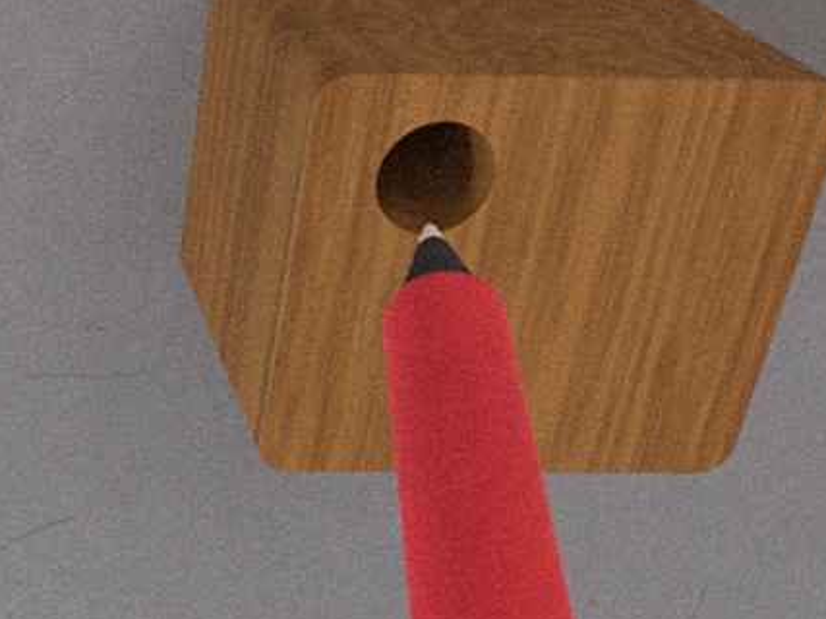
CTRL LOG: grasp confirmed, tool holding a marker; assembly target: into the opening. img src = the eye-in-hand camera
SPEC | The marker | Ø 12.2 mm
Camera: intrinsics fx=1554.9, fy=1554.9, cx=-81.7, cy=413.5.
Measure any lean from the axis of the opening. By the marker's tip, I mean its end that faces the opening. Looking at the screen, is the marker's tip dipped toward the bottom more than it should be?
No

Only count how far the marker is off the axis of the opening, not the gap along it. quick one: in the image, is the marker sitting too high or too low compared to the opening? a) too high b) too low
a

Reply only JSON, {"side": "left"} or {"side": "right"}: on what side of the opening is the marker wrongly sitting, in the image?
{"side": "left"}

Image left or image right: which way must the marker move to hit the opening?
Image right

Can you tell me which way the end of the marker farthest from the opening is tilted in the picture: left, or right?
Left

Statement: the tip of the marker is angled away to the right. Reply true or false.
true
